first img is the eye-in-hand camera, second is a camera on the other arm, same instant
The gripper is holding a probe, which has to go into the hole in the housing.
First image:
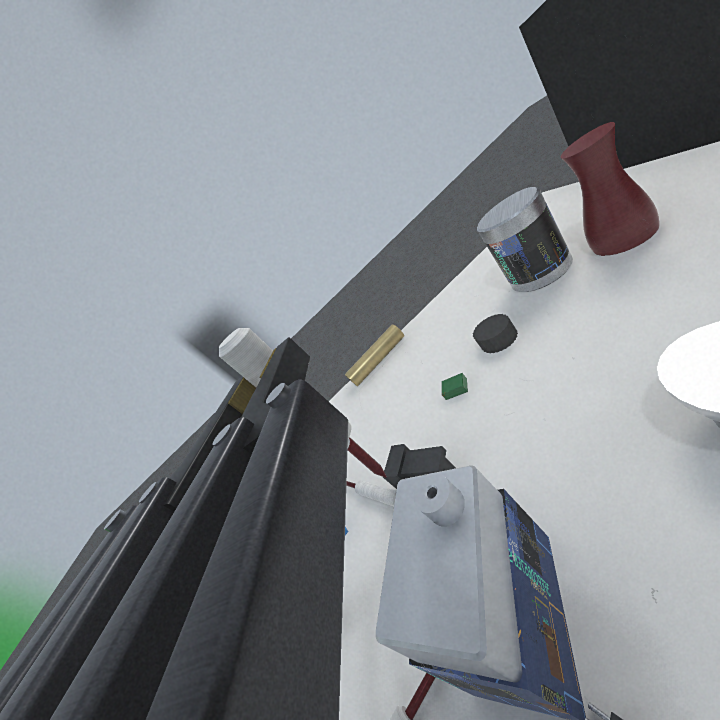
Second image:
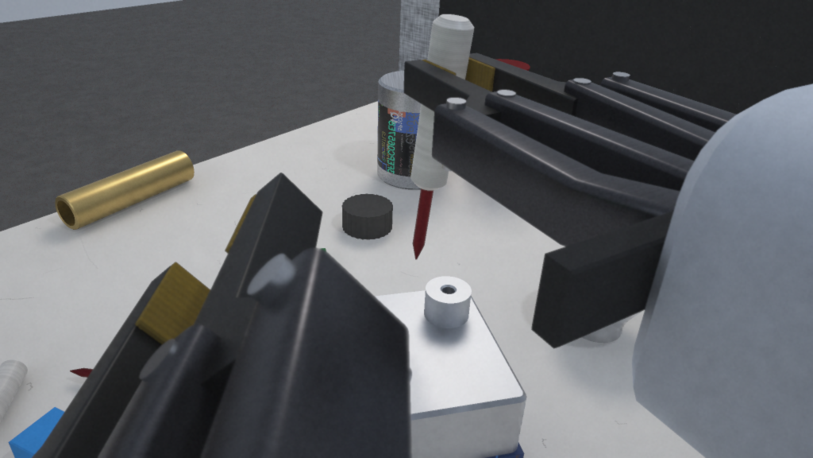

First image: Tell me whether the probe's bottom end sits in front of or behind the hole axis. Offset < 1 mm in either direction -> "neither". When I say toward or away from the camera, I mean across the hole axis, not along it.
behind
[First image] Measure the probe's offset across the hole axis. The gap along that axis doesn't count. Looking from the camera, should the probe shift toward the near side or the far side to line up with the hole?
Near side
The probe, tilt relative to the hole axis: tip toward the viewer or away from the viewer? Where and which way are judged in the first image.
away
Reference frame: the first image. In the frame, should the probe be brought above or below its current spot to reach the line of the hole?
Above
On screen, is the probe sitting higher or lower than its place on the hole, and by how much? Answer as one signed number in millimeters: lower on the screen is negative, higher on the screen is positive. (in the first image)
-8 mm
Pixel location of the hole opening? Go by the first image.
[431, 492]
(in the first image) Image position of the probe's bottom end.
[386, 477]
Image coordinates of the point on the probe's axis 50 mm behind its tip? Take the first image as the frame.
[310, 410]
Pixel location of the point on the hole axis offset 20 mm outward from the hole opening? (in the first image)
[403, 467]
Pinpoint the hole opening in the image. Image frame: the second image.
[448, 289]
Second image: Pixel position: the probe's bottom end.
[416, 259]
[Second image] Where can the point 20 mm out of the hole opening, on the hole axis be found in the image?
[452, 245]
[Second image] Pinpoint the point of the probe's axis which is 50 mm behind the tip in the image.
[435, 135]
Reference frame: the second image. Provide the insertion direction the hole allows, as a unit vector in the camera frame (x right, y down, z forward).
[-0.04, 0.87, 0.50]
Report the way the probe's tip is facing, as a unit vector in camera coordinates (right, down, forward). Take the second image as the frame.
[-0.12, 0.85, 0.51]
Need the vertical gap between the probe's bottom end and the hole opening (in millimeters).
15 mm
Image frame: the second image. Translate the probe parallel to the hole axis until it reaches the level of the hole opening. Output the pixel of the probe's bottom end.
[414, 291]
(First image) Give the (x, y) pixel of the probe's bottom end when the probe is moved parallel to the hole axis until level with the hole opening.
[405, 493]
